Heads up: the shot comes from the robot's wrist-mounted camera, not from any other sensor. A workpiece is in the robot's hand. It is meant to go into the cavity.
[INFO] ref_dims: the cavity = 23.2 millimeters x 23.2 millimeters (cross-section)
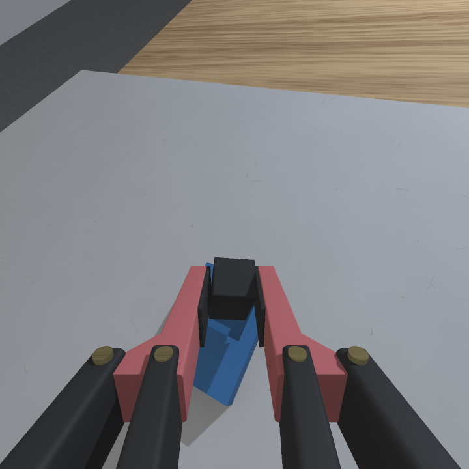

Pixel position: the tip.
(227, 302)
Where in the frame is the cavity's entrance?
(228, 310)
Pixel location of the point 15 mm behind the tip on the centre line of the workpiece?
(231, 289)
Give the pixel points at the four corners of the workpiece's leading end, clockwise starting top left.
(211, 285), (244, 287), (245, 320), (208, 319)
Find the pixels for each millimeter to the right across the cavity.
1.8
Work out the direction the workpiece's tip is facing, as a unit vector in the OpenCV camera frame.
[-0.13, 0.60, 0.79]
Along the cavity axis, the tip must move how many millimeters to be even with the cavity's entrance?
9 mm
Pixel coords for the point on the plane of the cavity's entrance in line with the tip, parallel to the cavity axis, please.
(230, 307)
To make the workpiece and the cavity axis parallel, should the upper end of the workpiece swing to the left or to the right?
left
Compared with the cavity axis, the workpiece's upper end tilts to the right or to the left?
right
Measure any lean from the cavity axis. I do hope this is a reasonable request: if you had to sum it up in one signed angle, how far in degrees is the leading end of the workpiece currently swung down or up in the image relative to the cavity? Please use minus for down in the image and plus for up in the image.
-5°
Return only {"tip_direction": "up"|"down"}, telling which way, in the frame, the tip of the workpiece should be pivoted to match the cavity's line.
{"tip_direction": "up"}
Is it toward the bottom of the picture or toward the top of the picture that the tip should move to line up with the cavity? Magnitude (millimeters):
down, 2 mm
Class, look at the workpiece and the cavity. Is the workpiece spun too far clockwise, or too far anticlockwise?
anticlockwise
